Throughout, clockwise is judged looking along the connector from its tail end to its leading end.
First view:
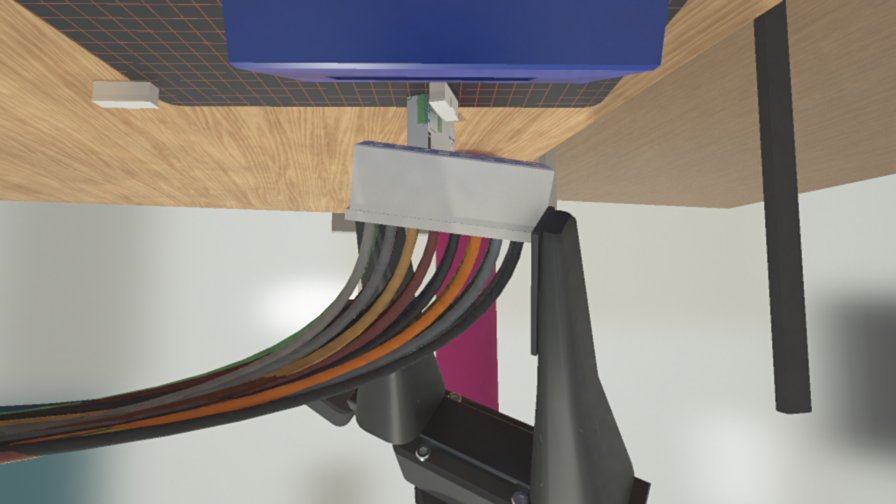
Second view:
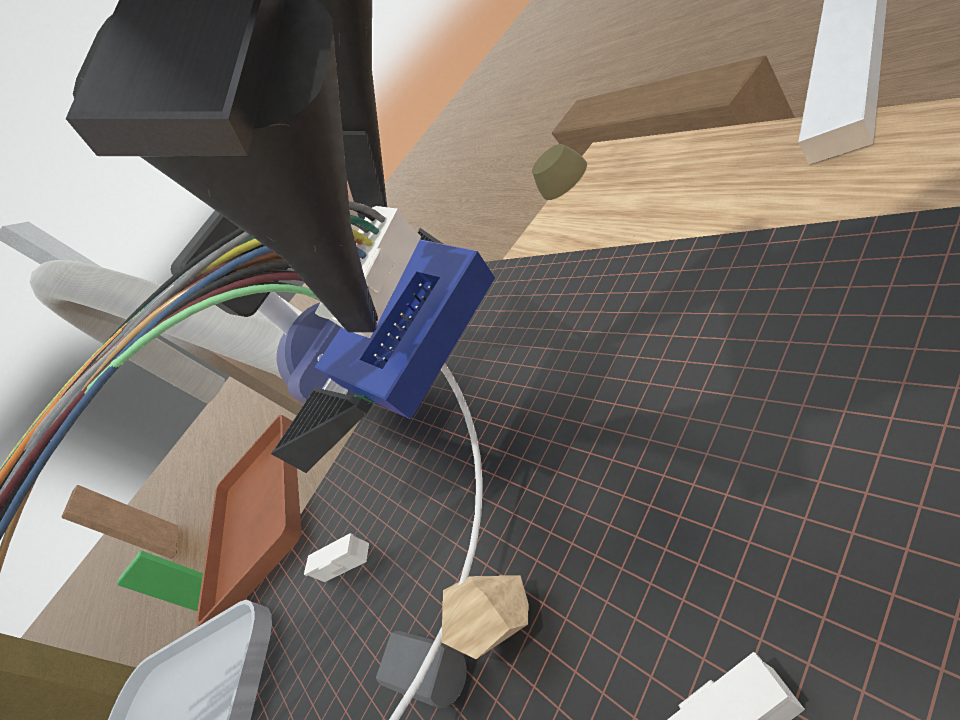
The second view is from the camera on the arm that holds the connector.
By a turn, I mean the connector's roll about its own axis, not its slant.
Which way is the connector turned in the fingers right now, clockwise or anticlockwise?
Clockwise
